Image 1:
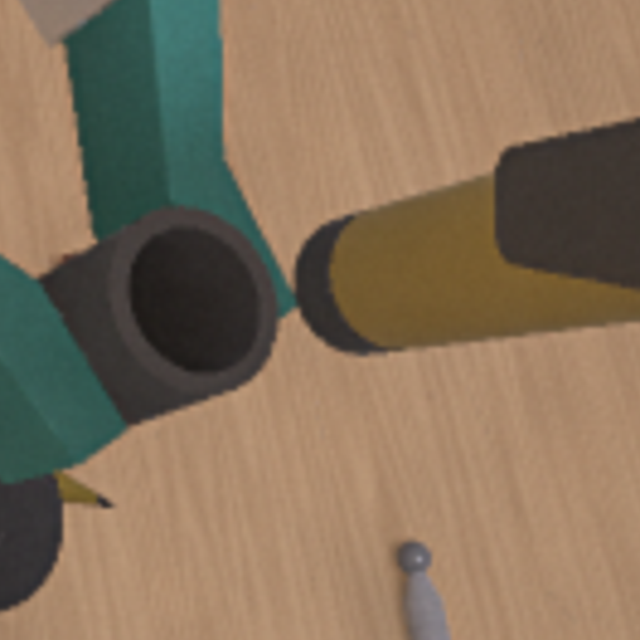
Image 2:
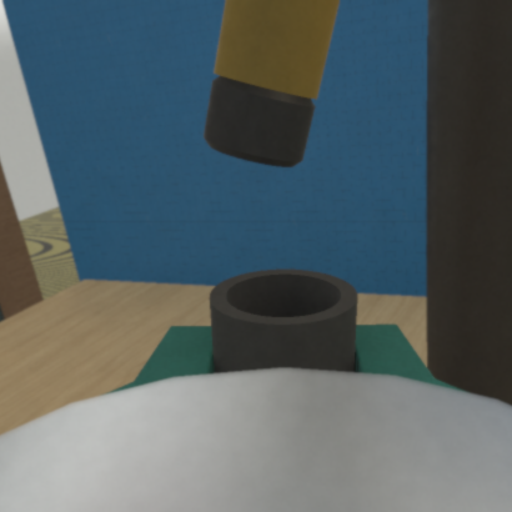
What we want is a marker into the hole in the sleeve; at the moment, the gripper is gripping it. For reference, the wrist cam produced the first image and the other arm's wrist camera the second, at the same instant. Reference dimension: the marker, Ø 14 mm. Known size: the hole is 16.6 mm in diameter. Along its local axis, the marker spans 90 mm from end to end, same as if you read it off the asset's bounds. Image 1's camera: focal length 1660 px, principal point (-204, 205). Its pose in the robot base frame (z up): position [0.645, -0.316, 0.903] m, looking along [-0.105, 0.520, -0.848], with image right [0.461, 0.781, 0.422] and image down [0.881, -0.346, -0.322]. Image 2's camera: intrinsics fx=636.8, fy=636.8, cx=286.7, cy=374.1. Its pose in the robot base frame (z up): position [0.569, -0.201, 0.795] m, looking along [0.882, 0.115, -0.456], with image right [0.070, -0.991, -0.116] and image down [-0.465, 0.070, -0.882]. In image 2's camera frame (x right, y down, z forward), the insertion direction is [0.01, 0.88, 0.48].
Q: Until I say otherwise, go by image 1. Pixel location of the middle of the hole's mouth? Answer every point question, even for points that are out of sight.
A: (195, 299)
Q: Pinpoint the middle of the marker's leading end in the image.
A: (353, 286)
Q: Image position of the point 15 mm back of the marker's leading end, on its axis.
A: (432, 269)
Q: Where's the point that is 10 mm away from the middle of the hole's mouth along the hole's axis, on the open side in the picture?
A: (246, 275)
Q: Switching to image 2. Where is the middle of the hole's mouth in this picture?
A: (283, 294)
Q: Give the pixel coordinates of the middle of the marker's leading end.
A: (252, 155)
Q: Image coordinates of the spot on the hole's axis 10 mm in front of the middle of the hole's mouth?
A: (283, 225)
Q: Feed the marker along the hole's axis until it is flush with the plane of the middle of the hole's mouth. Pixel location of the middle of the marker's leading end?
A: (255, 279)
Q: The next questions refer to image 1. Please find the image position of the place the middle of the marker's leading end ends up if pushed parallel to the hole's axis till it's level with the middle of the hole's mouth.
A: (251, 328)
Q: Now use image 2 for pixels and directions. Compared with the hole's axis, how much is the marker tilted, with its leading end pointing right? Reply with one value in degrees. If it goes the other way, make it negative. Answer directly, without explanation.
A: -13
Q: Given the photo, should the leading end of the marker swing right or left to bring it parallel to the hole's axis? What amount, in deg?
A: 13 deg right
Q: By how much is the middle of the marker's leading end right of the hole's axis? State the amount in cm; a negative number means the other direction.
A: -0.40
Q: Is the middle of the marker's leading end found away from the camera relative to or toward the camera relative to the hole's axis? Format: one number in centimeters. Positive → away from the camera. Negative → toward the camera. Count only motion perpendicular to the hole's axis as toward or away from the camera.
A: 0.62
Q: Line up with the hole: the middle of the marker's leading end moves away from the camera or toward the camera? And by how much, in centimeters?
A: 0.62 cm toward
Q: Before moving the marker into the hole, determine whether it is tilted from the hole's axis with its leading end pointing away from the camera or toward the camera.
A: Toward
